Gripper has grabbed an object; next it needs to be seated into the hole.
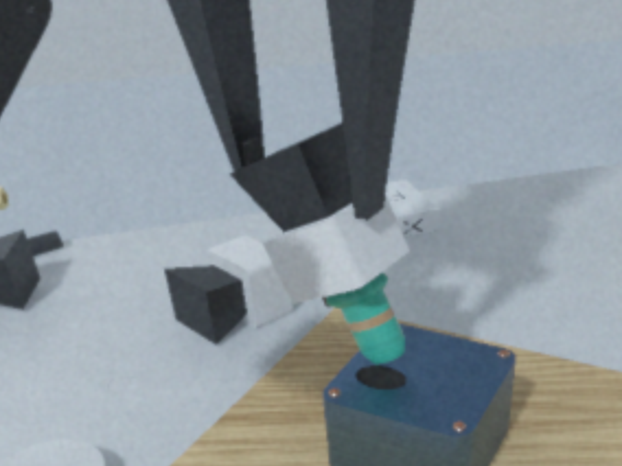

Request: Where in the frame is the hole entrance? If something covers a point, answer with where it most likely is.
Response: [380, 377]
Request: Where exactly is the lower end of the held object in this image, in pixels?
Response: [388, 356]
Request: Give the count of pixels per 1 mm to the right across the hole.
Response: 2.5
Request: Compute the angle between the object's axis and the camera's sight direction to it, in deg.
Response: 72.6°
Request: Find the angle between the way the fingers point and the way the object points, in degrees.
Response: 26.7°
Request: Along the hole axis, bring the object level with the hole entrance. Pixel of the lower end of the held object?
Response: [388, 368]
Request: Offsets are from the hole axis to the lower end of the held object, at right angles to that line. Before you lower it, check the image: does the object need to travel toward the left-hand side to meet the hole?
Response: Yes
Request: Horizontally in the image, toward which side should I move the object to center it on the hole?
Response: The left.
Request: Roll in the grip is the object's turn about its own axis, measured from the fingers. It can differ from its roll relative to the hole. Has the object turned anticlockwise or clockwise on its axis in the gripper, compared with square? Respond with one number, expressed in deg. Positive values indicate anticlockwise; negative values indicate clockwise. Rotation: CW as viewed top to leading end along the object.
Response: -0.5
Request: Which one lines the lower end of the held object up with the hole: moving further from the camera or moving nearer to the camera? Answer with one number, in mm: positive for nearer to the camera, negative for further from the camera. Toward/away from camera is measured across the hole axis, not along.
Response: 5.8
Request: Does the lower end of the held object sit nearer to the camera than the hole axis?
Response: No
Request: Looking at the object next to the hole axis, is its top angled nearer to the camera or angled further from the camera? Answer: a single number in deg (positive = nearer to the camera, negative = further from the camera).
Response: -14.9
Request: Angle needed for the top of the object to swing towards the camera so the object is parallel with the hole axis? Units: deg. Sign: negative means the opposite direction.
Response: 14.9
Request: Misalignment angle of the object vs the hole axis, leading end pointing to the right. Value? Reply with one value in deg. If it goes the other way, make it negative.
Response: 22.4
